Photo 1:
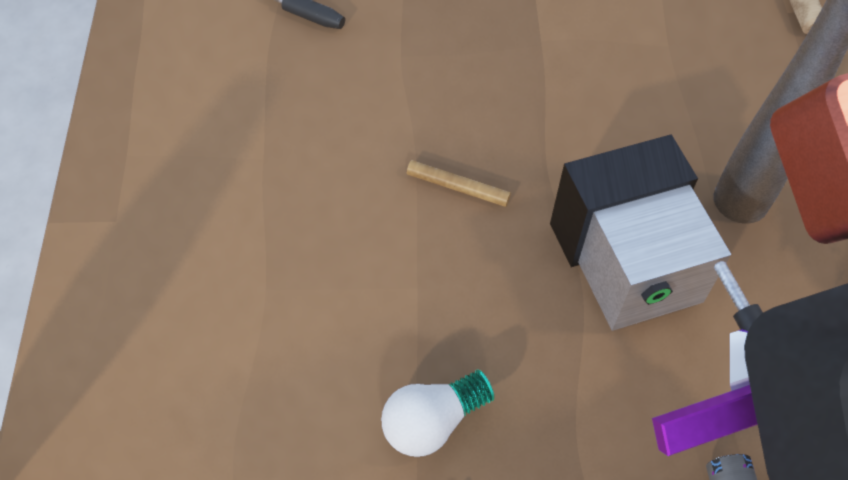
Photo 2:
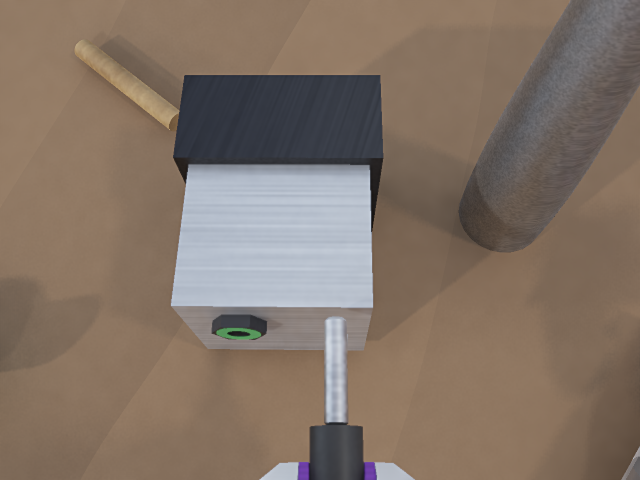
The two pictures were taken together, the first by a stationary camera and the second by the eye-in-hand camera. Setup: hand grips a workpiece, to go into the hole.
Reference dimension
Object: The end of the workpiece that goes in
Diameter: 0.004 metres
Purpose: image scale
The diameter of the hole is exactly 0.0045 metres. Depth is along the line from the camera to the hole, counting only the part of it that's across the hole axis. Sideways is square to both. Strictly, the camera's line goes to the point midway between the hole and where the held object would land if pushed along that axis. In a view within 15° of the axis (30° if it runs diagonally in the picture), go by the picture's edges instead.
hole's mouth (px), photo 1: (658, 296)
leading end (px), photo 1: (718, 263)
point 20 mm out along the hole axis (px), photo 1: (686, 348)
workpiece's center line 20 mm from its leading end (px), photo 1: (748, 316)
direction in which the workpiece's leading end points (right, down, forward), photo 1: [-0.33, -0.82, 0.46]
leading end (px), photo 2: (335, 318)
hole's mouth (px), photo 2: (238, 333)
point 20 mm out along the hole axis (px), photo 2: (230, 442)
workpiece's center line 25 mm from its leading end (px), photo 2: (336, 473)
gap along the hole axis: 0 mm
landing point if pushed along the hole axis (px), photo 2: (335, 317)
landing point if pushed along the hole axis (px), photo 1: (718, 263)
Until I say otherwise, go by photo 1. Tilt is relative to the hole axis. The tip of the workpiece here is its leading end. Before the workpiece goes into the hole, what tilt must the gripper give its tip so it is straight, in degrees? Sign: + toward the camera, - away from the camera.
-2.1°
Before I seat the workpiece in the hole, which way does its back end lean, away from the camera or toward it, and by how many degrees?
Away from the camera, by 2.1 degrees.
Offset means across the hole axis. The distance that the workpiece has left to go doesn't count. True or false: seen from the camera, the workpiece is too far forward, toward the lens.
True
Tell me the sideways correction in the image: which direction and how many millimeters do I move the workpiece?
Left, 22 mm
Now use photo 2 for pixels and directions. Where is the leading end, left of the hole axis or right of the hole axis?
right
